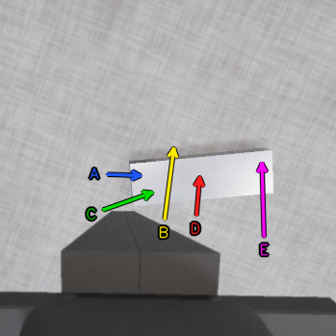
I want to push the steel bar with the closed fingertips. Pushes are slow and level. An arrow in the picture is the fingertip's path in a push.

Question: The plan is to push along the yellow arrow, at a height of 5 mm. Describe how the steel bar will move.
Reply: It slides, and turns clockwise by about 45° (seen from above).

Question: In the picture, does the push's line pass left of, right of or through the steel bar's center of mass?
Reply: Left of it

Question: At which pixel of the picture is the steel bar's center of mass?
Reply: [199, 176]
